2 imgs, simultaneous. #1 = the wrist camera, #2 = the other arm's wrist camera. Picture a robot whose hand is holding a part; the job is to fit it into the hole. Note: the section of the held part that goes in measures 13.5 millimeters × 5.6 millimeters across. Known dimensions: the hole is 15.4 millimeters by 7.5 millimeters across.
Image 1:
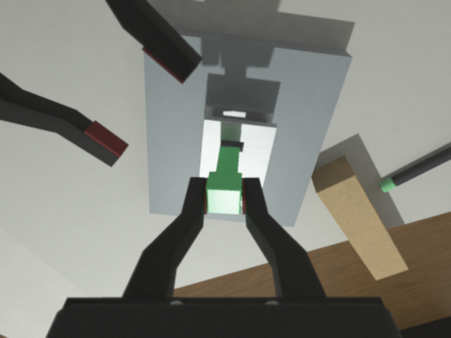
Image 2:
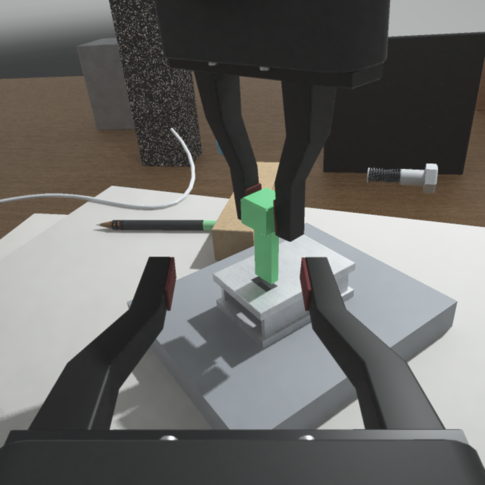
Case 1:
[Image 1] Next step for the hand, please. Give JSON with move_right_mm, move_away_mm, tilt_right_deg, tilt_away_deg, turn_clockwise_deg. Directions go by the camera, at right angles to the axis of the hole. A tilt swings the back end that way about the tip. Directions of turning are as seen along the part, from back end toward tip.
{"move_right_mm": 1.6, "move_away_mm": -1.2, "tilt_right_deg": 3, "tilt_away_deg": -1, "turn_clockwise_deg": 6}
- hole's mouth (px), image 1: [231, 145]
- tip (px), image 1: [229, 150]
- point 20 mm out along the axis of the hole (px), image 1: [231, 162]
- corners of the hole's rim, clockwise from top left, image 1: [221, 140], [243, 142], [242, 151], [220, 149]
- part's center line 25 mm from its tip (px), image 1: [227, 173]
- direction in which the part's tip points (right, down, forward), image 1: [0.07, -0.59, 0.80]
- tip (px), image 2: [266, 277]
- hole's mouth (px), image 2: [263, 282]
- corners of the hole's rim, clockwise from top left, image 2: [250, 279], [260, 274], [276, 286], [266, 291]
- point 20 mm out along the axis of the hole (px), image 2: [261, 253]
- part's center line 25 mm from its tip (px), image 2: [266, 240]
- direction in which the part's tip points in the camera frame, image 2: [0.03, 0.84, 0.54]
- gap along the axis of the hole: 4.0 mm
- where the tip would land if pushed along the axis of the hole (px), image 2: [266, 282]
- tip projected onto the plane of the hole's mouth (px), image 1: [229, 147]
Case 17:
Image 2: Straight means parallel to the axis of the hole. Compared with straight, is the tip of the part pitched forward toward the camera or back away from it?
The tip is pitched back away from the camera.
